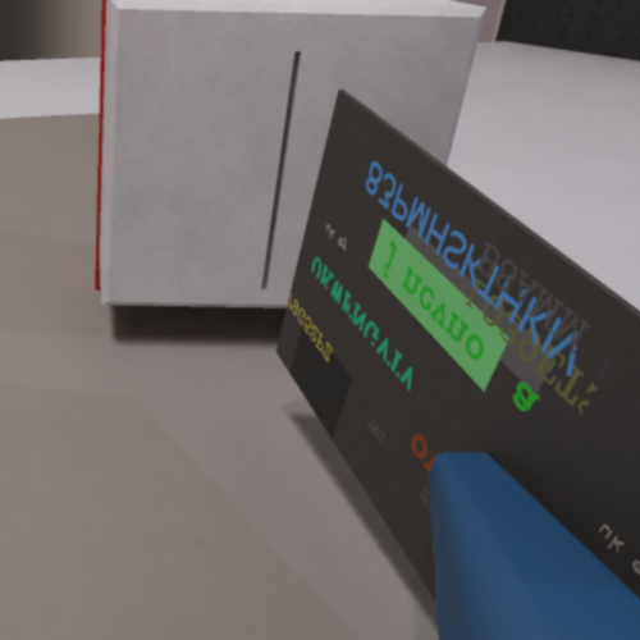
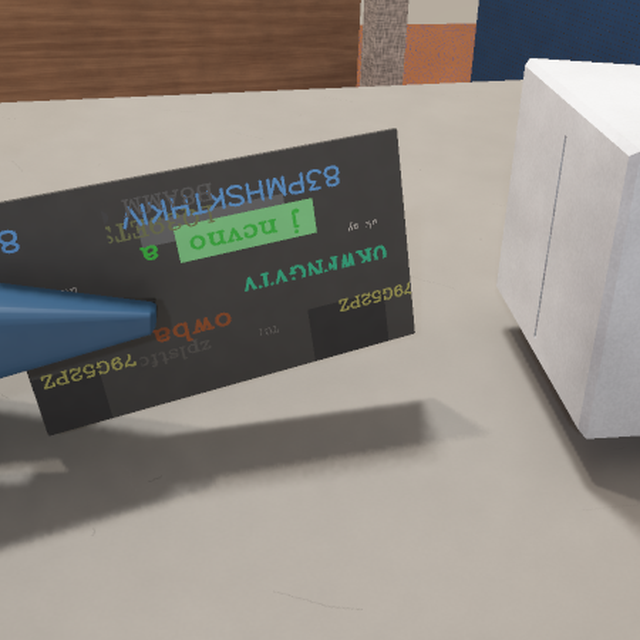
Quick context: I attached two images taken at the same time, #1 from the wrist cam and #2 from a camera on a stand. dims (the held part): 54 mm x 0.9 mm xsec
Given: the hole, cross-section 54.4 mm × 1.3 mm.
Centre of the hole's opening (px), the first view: (279, 180)
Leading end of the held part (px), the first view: (305, 235)
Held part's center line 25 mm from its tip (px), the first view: (371, 313)
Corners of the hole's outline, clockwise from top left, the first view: (294, 56), (300, 56), (266, 287), (261, 286)
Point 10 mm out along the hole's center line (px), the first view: (289, 193)
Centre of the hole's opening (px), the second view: (549, 241)
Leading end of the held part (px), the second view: (406, 236)
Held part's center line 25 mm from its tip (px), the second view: (304, 260)
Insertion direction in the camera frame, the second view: [0.96, -0.01, 0.29]
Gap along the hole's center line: 35.3 mm
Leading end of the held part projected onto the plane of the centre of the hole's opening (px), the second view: (545, 237)
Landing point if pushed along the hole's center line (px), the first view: (265, 180)

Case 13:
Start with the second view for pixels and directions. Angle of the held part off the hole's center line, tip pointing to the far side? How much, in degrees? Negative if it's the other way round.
7

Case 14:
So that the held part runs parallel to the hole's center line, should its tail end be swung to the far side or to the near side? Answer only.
Far side

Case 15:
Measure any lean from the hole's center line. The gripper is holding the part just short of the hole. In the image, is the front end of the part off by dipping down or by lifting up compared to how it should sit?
up

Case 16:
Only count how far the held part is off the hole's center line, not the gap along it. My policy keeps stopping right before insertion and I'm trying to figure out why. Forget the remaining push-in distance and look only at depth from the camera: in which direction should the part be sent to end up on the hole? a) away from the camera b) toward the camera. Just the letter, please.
b

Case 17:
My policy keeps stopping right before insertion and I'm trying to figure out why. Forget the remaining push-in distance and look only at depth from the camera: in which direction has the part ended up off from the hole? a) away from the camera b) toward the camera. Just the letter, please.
a
